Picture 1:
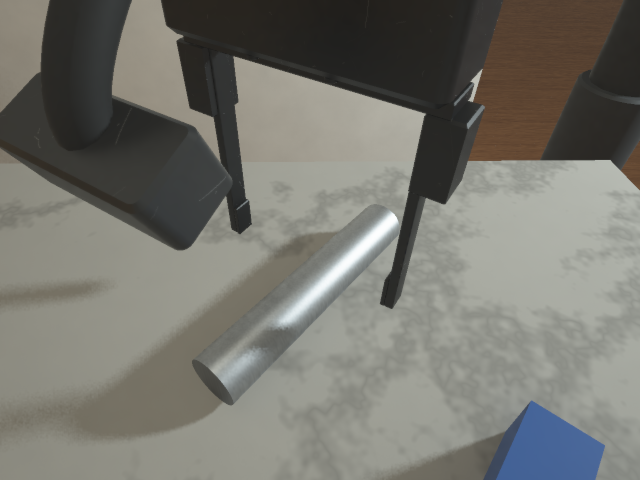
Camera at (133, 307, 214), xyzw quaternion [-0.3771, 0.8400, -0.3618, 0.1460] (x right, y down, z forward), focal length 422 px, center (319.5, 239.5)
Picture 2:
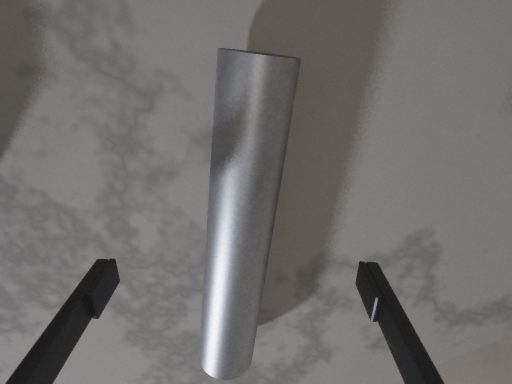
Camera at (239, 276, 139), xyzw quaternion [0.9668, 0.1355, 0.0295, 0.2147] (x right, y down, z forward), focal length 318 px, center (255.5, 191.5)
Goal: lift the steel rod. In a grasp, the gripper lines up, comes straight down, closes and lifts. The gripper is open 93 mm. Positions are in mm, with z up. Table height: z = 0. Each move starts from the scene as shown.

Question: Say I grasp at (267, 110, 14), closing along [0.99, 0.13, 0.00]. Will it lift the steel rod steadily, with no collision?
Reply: No

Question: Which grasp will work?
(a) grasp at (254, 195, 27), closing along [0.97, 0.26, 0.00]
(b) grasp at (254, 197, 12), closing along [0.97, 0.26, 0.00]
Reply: (b)
